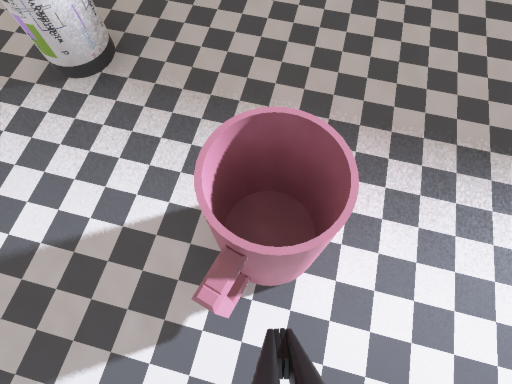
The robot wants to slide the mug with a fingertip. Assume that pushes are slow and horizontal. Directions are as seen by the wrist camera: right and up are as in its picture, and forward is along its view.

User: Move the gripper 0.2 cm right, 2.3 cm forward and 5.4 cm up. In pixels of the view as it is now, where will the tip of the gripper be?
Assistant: (280, 218)

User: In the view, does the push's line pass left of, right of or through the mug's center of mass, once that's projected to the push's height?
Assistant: Right of it

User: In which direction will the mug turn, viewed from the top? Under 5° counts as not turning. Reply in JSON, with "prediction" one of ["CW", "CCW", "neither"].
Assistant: {"prediction": "CCW"}

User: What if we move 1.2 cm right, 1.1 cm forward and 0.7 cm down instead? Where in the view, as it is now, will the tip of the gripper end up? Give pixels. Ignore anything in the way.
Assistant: (301, 341)

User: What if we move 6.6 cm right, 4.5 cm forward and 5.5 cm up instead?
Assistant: (382, 214)

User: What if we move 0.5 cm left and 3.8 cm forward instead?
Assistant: (266, 307)

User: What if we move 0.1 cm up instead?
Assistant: (279, 335)

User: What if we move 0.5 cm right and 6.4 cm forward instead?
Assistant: (279, 293)

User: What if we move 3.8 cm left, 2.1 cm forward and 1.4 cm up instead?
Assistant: (206, 293)

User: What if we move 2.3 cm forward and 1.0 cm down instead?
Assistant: (276, 335)
